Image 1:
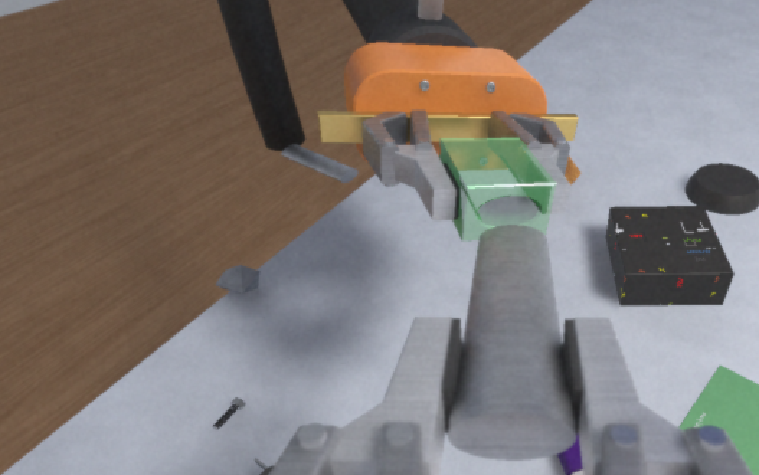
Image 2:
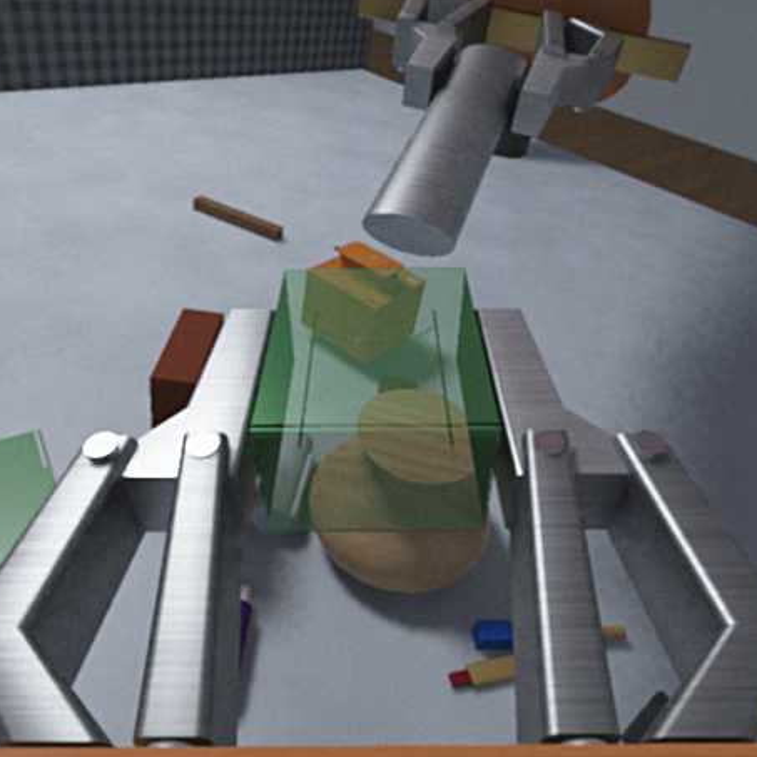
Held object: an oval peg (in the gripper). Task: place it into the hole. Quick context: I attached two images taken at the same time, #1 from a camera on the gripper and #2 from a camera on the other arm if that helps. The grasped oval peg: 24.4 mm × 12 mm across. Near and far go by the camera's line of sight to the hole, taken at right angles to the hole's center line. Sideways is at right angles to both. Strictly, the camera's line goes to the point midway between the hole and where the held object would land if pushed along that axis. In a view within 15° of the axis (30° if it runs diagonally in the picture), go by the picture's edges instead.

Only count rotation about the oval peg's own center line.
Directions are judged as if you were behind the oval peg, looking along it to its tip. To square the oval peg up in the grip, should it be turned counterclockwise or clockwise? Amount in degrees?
0.4 degrees counterclockwise
